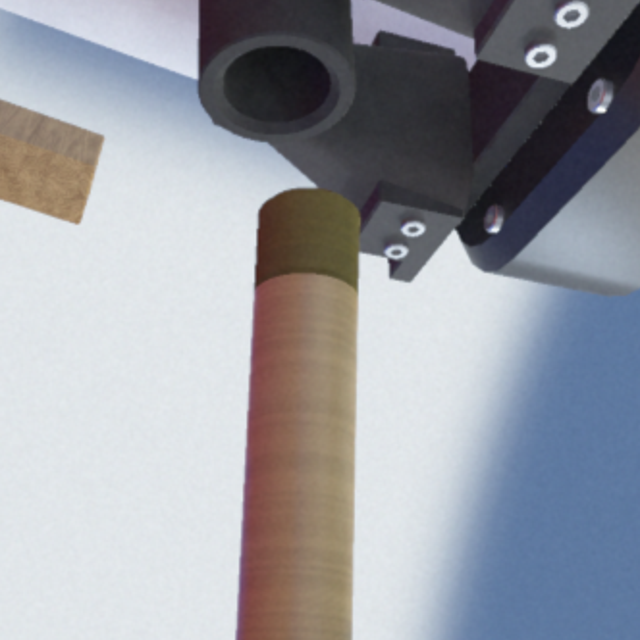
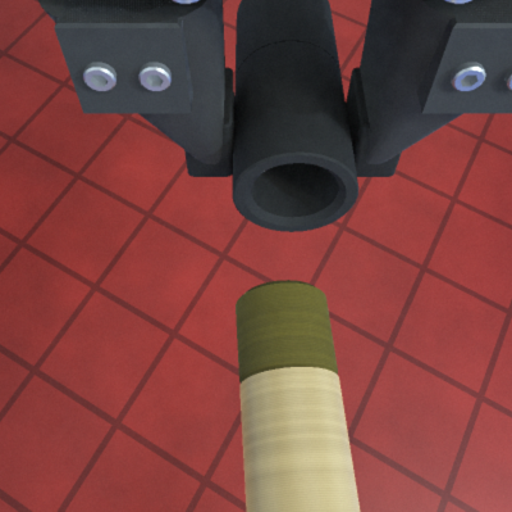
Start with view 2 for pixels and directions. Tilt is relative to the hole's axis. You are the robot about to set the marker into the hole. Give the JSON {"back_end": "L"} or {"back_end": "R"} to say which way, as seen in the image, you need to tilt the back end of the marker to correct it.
{"back_end": "L"}
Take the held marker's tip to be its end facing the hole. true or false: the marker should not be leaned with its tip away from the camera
false
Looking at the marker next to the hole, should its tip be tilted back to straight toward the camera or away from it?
Its tip should be tilted back away from the camera.
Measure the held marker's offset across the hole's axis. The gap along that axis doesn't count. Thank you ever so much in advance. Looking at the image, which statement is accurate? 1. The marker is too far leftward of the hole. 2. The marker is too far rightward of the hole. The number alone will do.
1
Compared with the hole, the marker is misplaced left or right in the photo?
Left
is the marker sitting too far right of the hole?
no
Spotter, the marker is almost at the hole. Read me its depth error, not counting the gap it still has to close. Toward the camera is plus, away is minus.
+4 mm
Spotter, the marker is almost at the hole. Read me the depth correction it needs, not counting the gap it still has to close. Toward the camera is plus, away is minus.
-4 mm
